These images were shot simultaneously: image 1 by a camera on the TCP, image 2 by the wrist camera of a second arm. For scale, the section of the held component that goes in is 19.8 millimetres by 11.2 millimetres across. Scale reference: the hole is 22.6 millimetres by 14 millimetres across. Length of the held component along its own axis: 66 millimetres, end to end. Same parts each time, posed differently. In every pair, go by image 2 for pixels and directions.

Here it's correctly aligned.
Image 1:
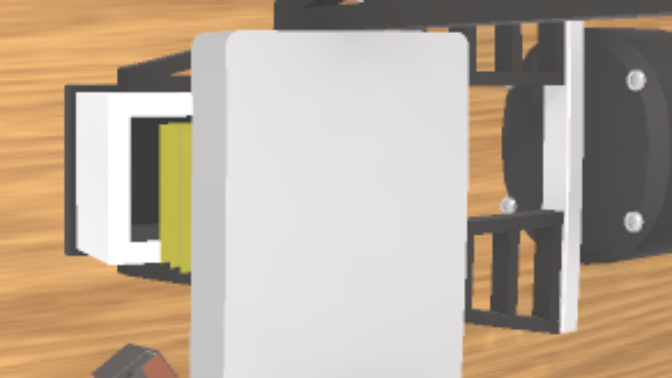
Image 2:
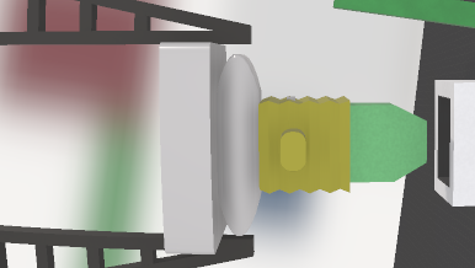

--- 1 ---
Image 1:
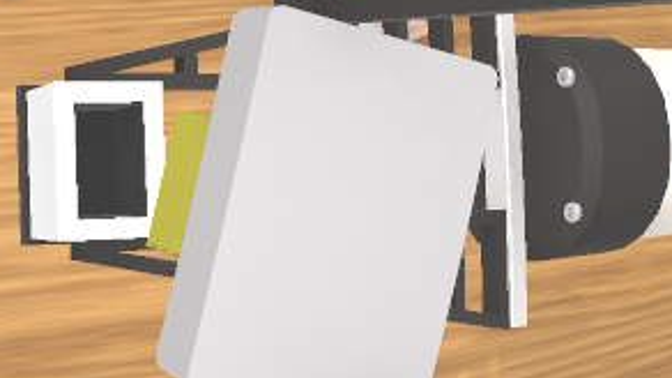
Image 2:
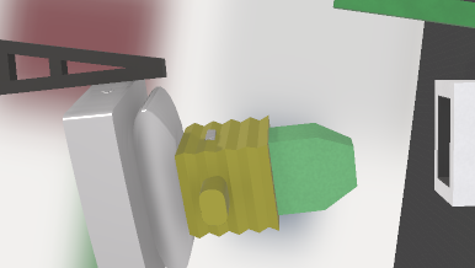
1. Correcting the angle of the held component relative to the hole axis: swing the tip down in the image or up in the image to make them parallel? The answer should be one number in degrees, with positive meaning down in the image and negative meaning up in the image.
6

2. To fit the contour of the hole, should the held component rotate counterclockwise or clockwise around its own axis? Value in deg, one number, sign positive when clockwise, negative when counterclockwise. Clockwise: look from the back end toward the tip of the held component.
-14

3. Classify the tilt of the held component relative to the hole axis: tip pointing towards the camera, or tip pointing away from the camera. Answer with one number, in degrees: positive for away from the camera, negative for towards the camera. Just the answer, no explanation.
-1

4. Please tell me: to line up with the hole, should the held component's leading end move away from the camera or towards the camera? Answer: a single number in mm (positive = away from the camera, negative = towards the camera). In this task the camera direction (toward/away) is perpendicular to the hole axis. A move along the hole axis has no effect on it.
4.1

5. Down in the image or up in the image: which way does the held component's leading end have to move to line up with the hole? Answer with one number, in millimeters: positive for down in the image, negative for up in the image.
-5.3
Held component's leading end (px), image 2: x=354, y=162
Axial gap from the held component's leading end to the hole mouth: 24.4 mm

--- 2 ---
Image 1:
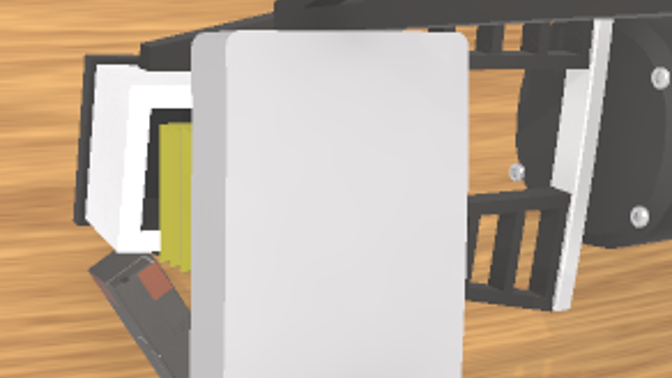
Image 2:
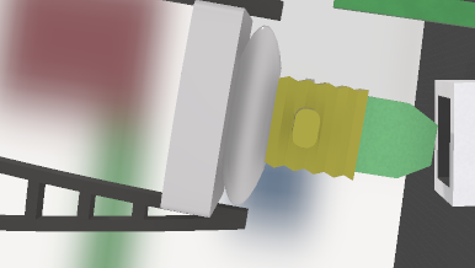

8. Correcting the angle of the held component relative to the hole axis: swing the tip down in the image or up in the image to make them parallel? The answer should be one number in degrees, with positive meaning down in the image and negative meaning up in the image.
-10

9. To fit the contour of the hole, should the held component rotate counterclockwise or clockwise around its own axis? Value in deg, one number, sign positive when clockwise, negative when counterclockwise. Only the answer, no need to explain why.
1

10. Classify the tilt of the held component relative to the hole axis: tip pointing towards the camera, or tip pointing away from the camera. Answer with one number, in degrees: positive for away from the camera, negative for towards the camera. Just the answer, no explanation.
1

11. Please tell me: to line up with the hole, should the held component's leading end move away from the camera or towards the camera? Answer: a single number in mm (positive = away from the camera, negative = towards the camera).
-2.1

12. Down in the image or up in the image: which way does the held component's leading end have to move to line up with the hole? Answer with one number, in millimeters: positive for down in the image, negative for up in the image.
-1.1
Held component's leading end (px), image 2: x=432, y=144
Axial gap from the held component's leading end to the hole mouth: 2.8 mm

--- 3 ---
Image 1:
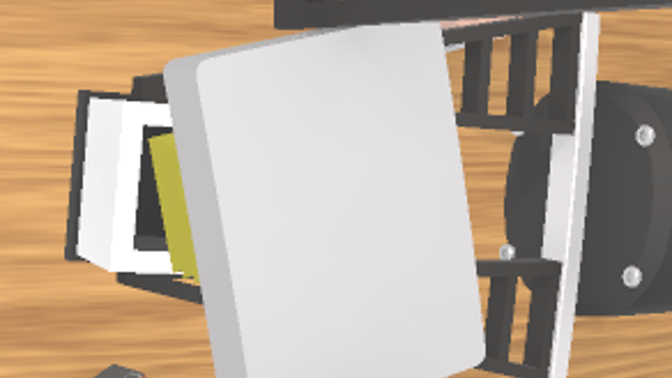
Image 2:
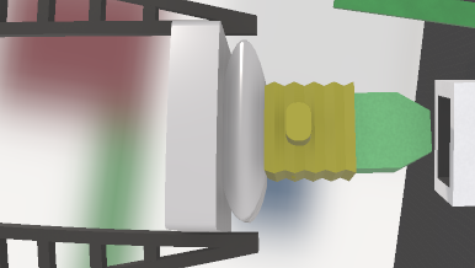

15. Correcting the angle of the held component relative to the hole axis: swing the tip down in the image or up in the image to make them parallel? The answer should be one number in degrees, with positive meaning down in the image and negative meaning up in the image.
0

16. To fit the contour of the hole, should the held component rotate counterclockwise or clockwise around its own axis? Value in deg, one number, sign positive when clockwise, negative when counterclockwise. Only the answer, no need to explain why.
16

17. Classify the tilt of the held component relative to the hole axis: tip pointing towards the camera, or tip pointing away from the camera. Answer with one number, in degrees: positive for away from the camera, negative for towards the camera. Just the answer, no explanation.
0

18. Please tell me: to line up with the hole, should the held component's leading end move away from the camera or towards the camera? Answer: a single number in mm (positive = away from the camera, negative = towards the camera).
-0.9

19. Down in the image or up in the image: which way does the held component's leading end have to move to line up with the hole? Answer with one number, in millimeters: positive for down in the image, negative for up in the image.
2.1
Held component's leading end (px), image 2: x=428, y=132
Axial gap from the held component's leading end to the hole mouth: 3.9 mm
